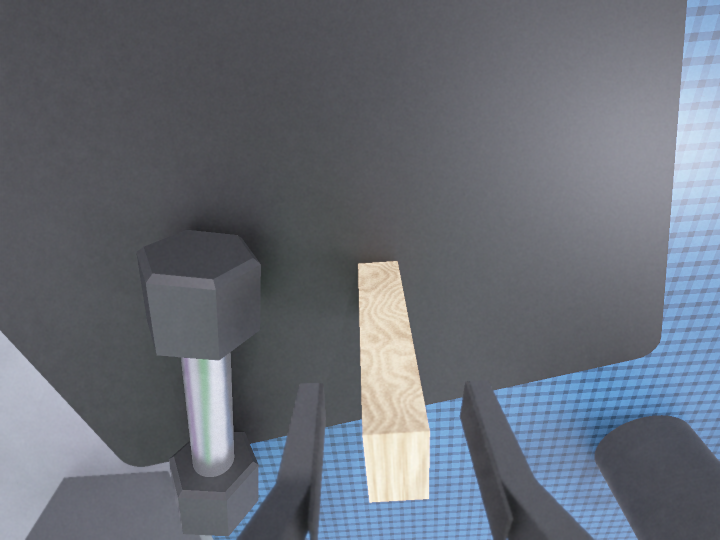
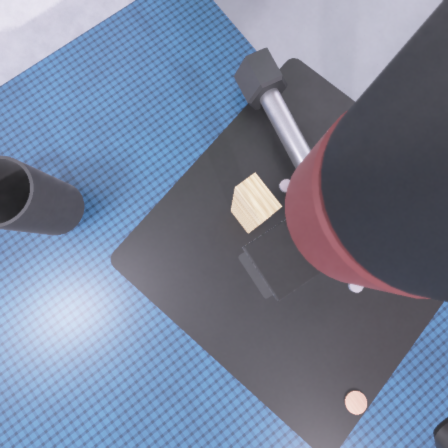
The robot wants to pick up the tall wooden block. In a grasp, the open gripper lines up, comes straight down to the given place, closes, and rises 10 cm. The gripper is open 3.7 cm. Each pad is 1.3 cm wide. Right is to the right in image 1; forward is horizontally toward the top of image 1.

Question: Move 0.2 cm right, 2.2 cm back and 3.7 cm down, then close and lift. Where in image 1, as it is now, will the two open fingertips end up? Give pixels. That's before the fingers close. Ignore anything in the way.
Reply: [336, 366] and [436, 365]

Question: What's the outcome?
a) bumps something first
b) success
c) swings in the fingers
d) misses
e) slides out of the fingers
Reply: b

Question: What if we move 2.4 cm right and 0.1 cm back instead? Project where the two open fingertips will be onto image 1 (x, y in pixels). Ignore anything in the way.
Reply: [413, 403] and [549, 401]

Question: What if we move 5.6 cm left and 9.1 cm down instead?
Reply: [210, 247] and [292, 246]
